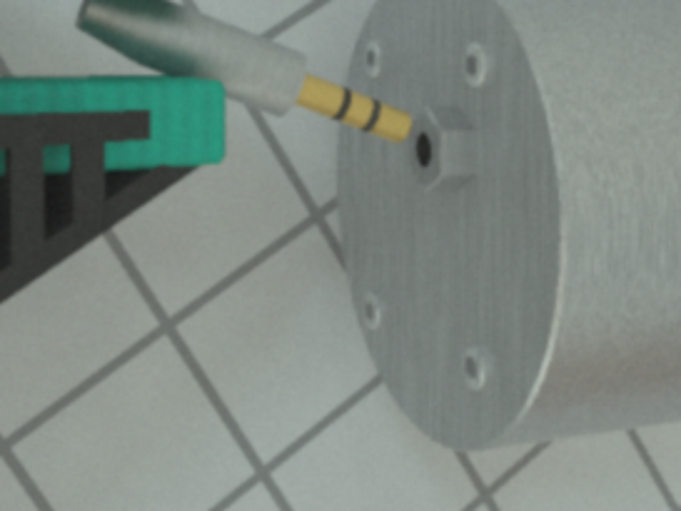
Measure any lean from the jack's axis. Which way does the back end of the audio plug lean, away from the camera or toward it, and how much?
Toward the camera, 3 degrees.

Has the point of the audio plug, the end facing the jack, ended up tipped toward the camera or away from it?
Away from it

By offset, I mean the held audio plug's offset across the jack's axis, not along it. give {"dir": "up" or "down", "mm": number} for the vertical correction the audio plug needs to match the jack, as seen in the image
{"dir": "down", "mm": 2.3}

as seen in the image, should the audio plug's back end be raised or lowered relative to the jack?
it should be lowered.

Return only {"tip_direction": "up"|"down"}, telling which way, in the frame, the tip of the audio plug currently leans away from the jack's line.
{"tip_direction": "down"}

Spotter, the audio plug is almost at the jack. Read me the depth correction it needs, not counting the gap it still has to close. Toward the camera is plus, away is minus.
-9.3 mm

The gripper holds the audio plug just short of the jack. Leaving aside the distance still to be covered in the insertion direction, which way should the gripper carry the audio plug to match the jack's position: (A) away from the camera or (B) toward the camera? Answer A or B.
A
